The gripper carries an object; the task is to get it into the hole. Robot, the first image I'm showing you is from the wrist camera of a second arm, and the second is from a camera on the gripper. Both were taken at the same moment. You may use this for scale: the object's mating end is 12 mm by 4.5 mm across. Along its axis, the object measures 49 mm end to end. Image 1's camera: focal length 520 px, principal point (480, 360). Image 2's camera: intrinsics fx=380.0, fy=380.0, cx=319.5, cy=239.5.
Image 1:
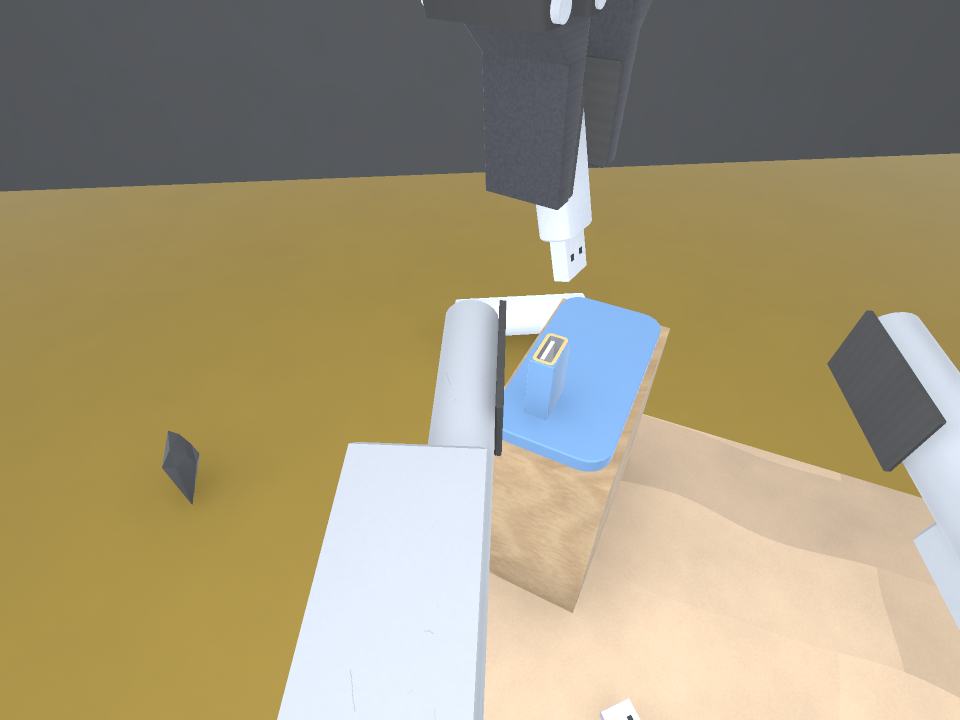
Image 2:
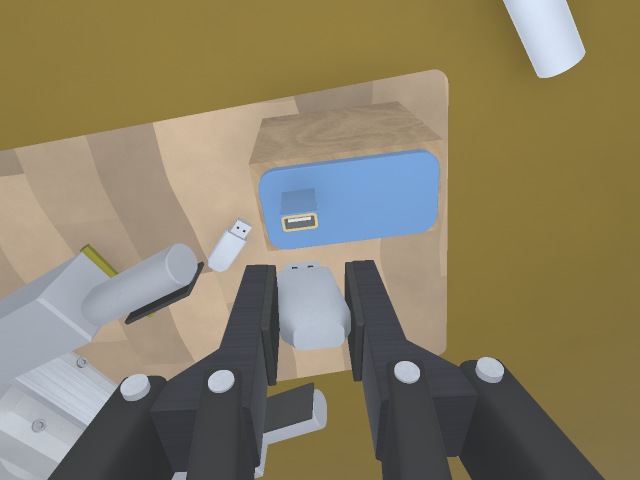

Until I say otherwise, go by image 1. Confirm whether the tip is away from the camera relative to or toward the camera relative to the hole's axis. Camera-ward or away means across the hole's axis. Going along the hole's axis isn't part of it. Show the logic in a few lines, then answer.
Image 1: tip at (570, 273), hole at (550, 348)
Image 2: tip at (301, 267), hole at (299, 222)
Let g be the gap along the axis, d the offset away from image 1's camera, and s the offset to the right in image 1
s ≈ 2.8 mm
In image 1 it looks 21.3 mm out along the axis: 0.76 g + 0.65 d - 0.01 s = 21.3
In image 2 it looks 0.2 mm across the axis (right is positive): 0.92 d + 0.38 s = 0.2
Solving: g = 28.9 mm, d = -0.9 mm
Final answer: toward
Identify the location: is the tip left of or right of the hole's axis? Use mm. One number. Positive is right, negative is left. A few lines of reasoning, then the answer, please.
Tip at (570, 273), hole at (550, 348)
Gap along the axis ≈ 28.8 mm
Pushed straight in, it lands at (559, 351)
Its miss has a component of 9.0 px right
Scale that way ≈ 3.22 px/mm
Offset = 9.0 / 3.22 = 2.8 mm
Final answer: 2.8
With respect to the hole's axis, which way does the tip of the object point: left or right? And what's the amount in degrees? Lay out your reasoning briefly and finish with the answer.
Tip at (570, 273)
10 mm back along its center line: (567, 238)
If it were straight, that would be at (575, 240)
The difference has a component of 8.3 px left
At about 3.82 px/mm, that's 8.3 / 3.82 = 2.2 mm
Its back end leans asin(2.2 / 10) = 13° that way, so its tip points right
Final answer: right, 13 deg
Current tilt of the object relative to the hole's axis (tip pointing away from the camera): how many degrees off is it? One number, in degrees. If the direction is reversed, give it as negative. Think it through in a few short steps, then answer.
If it were straight, the object would be seen about 58° from end-on
It's seen about 68° from end-on
Its back end leans 68 - 58 = 10° away from the camera, so its tip points toward the camera
Final answer: -10
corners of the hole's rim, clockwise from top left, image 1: (550, 335), (565, 339), (551, 363), (535, 358)
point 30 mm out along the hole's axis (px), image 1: (561, 266)
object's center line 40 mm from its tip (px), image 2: (314, 319)
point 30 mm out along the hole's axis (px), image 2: (300, 262)
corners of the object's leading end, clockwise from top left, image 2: (284, 263), (318, 260), (318, 272), (285, 275)
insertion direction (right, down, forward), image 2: [-0.06, -0.51, 0.86]
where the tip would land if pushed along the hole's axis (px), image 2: (300, 228)
